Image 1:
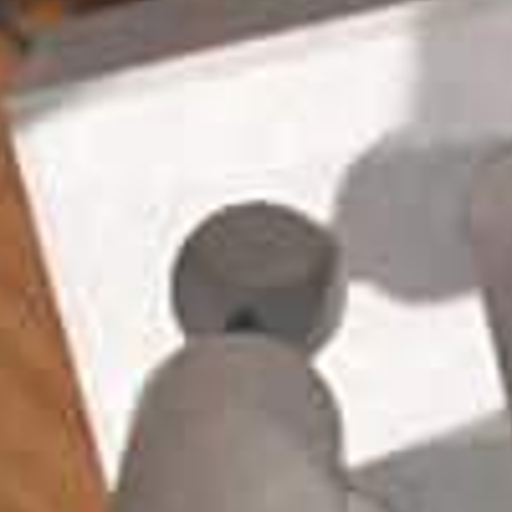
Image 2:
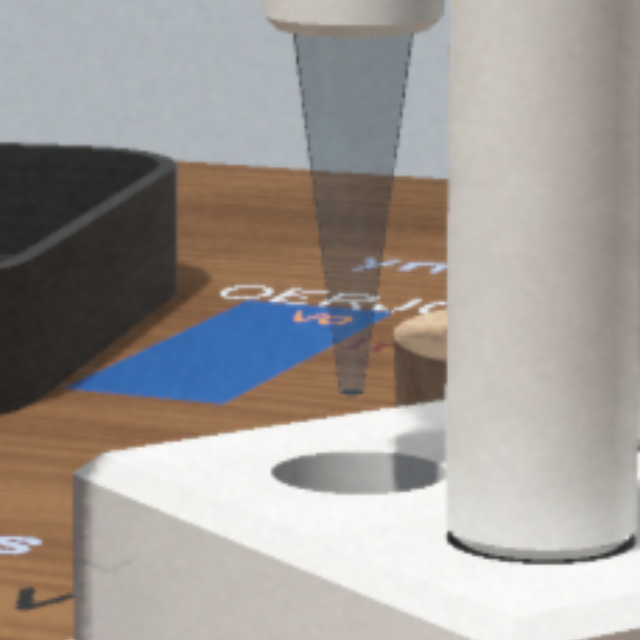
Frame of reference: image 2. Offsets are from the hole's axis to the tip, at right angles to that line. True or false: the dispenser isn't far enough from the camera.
True
